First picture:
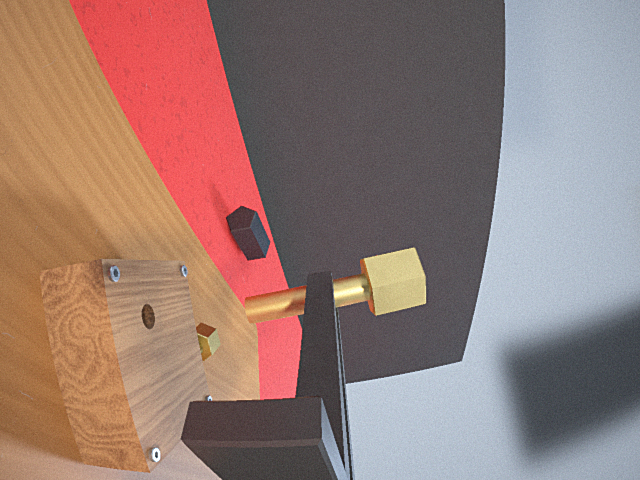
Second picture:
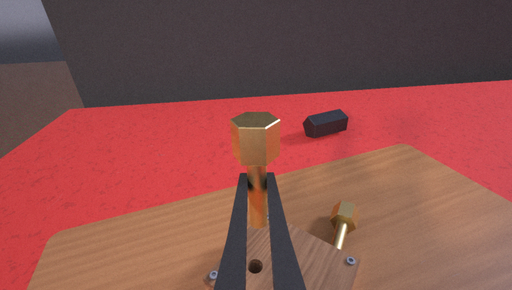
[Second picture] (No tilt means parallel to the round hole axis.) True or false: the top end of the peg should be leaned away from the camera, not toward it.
False
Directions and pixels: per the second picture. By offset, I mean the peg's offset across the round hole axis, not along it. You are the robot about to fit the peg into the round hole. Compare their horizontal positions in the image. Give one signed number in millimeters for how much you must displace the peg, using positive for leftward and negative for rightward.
+3 mm
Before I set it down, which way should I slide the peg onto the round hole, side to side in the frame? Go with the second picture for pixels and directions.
Left
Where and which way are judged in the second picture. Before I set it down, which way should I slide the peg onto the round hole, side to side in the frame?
Left
